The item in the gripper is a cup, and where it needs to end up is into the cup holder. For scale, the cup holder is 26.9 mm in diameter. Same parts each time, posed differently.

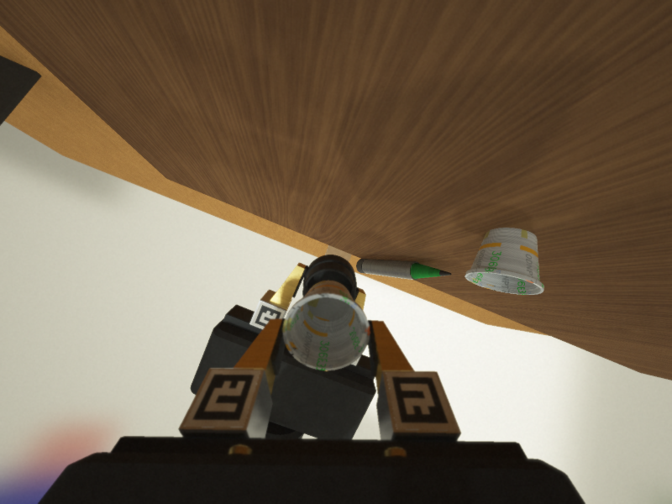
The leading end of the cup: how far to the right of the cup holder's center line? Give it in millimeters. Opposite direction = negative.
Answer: 0.0

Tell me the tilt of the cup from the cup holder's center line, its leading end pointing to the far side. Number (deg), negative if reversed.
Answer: 0

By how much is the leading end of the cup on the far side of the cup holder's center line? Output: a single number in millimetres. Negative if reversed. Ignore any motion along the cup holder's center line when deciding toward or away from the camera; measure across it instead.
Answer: 0.0

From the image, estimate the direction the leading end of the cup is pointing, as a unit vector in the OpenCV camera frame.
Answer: [0.00, -0.25, 0.97]

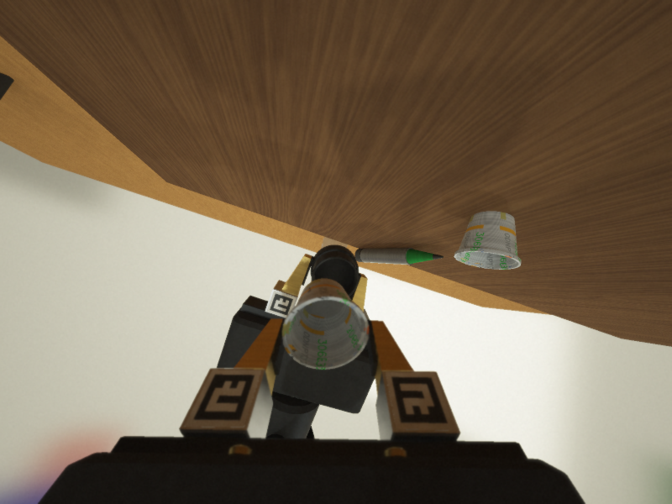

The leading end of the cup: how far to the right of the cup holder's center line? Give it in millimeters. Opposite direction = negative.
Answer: -6.7

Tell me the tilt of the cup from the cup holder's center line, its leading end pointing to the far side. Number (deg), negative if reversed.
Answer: -3

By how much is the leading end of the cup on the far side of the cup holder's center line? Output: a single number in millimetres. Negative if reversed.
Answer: -0.2

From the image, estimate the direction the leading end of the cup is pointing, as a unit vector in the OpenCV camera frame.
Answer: [-0.09, -0.32, 0.94]
